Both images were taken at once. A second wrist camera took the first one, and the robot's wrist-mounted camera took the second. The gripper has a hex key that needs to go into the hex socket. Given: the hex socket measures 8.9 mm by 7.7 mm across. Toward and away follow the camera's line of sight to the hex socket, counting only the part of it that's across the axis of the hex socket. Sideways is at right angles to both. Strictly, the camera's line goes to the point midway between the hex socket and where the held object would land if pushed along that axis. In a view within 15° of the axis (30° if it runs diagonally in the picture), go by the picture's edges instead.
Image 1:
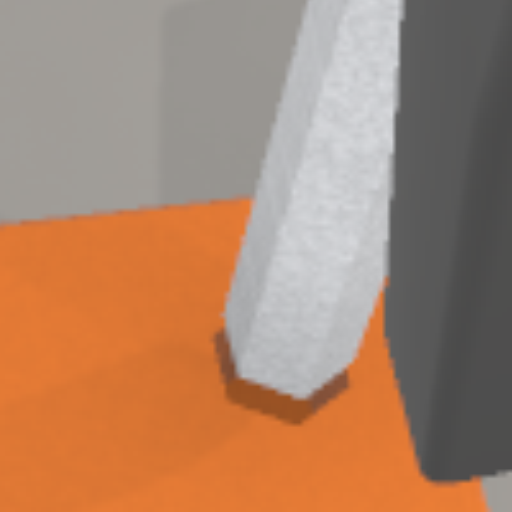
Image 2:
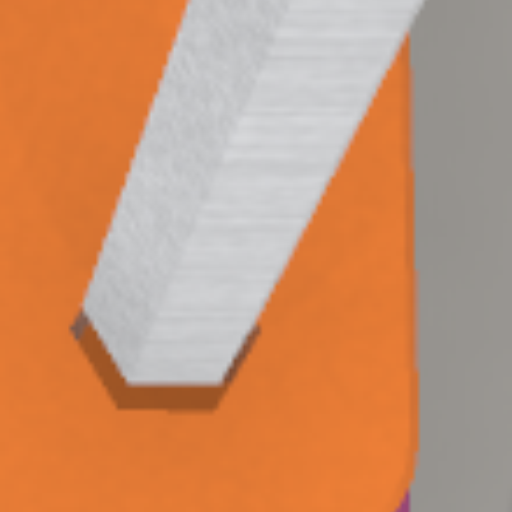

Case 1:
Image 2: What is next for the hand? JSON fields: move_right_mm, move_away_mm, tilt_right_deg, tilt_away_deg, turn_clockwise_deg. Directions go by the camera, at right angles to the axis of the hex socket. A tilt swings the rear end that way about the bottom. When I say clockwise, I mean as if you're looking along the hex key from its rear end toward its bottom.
{"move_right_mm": 0.1, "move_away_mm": 0.0, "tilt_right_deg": 0, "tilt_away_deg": 0, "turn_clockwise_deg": 0}
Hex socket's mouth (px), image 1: (281, 360)
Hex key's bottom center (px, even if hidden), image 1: (287, 342)
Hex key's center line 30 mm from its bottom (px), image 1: (381, 51)
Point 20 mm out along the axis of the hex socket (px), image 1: (337, 187)
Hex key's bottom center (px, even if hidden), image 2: (171, 311)
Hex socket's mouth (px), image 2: (165, 329)
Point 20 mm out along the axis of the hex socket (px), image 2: (228, 180)
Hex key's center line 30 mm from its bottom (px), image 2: (279, 63)
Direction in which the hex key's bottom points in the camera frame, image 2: [-0.02, 0.13, 0.99]
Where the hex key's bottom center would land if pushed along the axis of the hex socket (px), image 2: (164, 328)
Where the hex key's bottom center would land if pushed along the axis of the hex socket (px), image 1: (280, 362)
